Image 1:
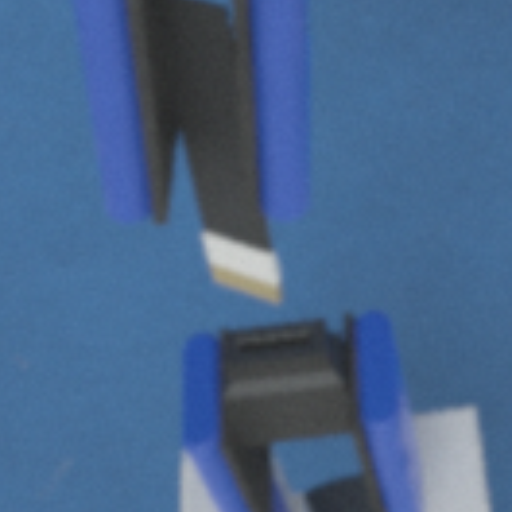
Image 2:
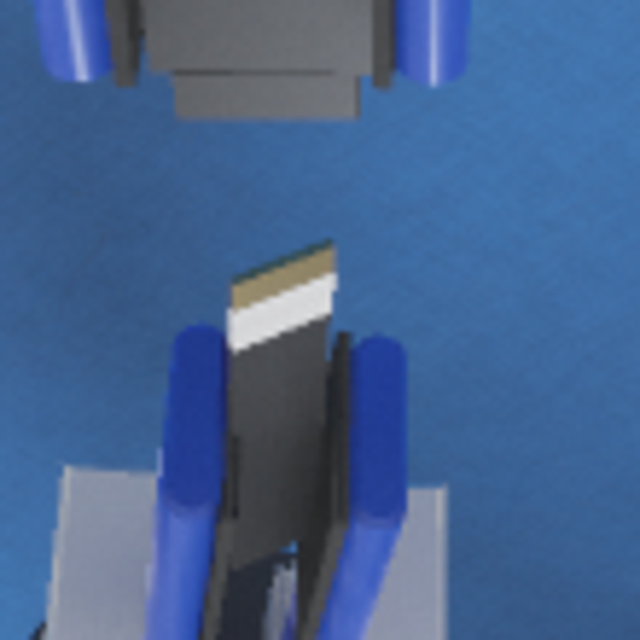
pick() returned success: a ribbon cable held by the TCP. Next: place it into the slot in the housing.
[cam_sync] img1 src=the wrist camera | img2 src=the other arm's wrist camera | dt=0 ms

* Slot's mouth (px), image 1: x=275, y=341
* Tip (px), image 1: x=248, y=289
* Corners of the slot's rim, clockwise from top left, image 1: x=239, y=341, x=310, y=332, x=310, y=342, x=239, y=351
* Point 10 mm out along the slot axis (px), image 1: x=262, y=305
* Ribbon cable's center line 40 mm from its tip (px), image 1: x=201, y=70
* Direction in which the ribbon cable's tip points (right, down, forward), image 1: [0.06, 0.68, 0.73]
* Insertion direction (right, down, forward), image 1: [0.12, 0.61, 0.78]
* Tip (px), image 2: x=282, y=261
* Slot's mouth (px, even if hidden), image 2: x=270, y=93
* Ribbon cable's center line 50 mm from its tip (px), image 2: x=275, y=545
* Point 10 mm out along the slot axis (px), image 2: x=276, y=176
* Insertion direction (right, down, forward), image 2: [0.02, -0.75, -0.66]
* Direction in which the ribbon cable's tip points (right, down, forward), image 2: [0.08, -0.69, -0.72]
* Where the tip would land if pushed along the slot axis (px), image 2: x=272, y=114
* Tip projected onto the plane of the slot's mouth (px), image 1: x=273, y=357
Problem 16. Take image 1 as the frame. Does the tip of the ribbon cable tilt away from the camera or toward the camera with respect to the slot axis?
Toward
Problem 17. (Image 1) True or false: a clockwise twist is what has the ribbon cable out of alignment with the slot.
True
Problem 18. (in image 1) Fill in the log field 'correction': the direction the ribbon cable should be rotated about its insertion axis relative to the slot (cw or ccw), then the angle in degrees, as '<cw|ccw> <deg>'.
ccw 29
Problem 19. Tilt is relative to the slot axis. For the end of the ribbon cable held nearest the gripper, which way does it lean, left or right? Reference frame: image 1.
right
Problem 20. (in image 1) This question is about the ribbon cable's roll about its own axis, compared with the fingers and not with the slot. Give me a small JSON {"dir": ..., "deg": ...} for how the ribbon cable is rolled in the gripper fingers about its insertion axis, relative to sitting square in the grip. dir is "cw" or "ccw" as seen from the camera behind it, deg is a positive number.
{"dir": "cw", "deg": 27}
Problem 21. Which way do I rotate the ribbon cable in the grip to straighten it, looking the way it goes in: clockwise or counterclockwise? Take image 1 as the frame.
counterclockwise
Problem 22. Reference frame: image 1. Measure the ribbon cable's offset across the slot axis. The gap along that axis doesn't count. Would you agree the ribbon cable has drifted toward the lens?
Yes
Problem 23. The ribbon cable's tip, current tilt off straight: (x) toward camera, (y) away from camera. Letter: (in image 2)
x
